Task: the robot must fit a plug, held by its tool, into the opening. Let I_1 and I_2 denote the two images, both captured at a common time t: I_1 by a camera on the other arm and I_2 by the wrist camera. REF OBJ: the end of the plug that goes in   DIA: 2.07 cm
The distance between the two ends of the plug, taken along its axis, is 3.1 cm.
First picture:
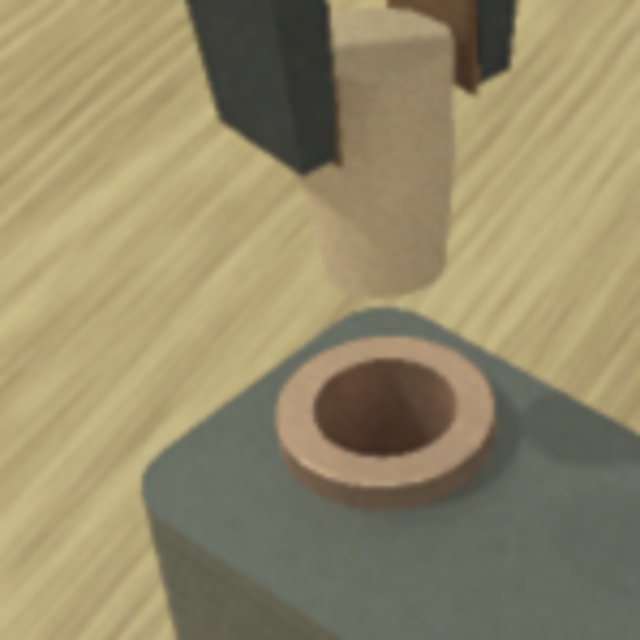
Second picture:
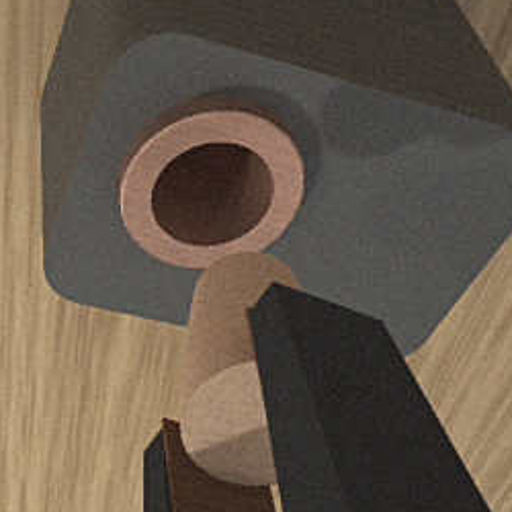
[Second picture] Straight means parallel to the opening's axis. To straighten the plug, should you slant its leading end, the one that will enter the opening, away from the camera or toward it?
toward

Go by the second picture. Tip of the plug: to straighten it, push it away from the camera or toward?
Toward

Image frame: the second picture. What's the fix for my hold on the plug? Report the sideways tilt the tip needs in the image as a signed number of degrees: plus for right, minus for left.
-3°

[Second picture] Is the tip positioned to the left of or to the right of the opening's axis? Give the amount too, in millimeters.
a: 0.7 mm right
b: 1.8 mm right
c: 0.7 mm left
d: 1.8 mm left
b

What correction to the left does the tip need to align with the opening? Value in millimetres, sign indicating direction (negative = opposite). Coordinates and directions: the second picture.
1.8

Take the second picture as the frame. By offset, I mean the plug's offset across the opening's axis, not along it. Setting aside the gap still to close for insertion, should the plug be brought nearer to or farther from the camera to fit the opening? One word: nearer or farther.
nearer

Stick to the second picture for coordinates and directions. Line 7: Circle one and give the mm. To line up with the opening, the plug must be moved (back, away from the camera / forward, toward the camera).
Forward, toward the camera, 0.7 mm

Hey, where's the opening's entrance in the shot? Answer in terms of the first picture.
(385, 406)

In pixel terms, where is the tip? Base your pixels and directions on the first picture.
(385, 267)

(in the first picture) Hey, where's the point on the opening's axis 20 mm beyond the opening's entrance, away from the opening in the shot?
(376, 300)

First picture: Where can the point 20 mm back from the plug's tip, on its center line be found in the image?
(372, 129)

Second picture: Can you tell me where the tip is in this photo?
(245, 297)

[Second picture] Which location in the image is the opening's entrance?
(212, 196)

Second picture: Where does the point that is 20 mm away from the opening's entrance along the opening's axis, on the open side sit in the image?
(227, 269)

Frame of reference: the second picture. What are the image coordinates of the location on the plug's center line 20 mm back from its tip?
(256, 374)

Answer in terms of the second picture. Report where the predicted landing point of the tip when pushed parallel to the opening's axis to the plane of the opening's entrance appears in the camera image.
(223, 197)

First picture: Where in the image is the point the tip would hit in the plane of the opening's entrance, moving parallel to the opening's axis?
(396, 411)

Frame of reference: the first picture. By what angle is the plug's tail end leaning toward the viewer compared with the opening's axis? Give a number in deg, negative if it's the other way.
-9

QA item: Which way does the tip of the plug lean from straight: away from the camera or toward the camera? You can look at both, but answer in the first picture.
The tip leans 9° toward the camera.
